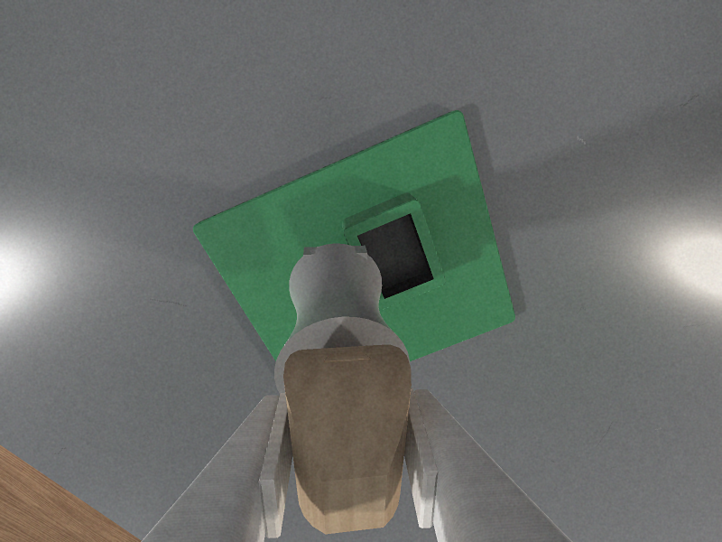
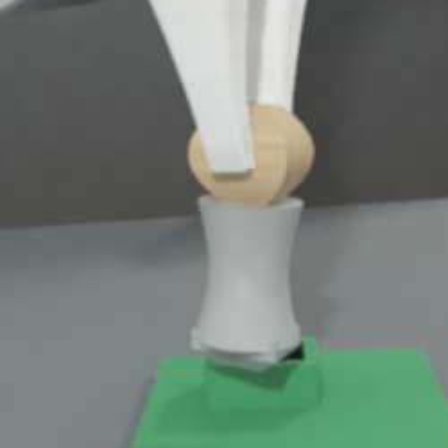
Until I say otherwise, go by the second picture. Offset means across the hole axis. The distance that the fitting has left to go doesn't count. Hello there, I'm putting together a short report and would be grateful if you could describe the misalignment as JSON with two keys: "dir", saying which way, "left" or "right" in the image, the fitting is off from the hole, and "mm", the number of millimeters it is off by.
{"dir": "left", "mm": 5.5}

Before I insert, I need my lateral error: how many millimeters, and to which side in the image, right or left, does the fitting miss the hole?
5.5 mm, left

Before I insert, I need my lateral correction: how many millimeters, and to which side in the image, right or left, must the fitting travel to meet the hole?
5.5 mm, right

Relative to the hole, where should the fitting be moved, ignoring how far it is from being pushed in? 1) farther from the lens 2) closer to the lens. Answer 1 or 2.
1

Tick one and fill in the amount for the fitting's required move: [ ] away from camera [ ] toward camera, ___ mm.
Away from camera, 24.3 mm

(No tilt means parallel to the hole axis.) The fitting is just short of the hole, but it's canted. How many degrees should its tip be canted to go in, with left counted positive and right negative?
-4.7°

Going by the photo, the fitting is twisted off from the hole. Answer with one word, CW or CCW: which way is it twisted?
CW

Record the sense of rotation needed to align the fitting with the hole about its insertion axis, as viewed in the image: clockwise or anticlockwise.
anticlockwise
